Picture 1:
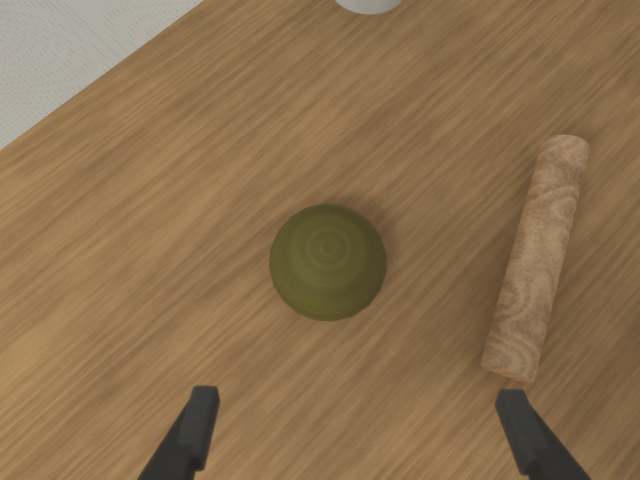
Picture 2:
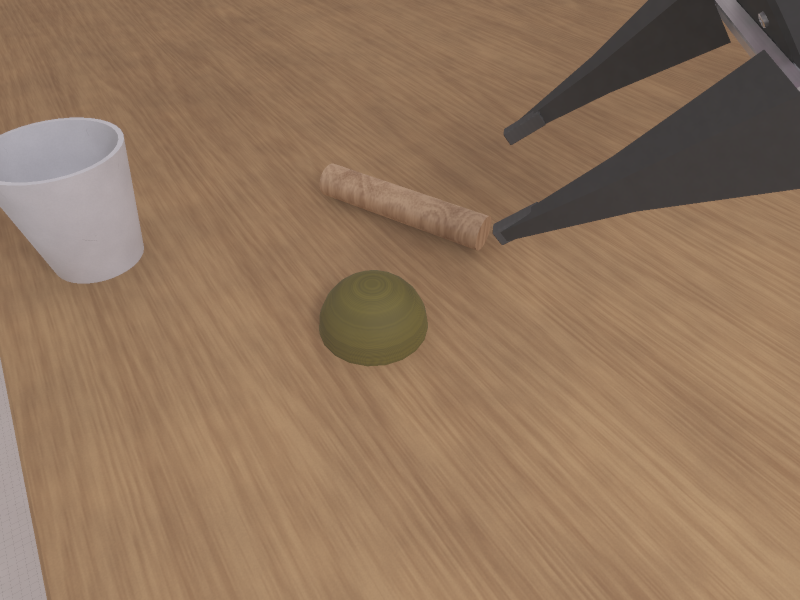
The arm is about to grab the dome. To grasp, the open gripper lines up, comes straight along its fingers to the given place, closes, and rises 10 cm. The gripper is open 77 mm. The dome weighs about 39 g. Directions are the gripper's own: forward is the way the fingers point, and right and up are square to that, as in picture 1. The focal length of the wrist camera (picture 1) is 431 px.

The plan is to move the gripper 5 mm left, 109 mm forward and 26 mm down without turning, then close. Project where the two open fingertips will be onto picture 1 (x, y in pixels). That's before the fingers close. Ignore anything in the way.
(258, 246) and (406, 247)

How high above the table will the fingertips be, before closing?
9 mm

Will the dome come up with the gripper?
Yes.

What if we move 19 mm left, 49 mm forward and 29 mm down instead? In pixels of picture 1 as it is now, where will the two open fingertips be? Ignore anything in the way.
(208, 335) and (395, 337)

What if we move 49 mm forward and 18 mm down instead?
(250, 316) and (444, 318)

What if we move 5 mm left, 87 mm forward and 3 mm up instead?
(247, 222) and (421, 223)

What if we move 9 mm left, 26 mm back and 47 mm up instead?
(99, 350) and (560, 355)

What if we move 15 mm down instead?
(225, 425) and (484, 428)

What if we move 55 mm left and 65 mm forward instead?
(117, 254) and (306, 255)

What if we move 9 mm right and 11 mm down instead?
(253, 417) and (516, 420)
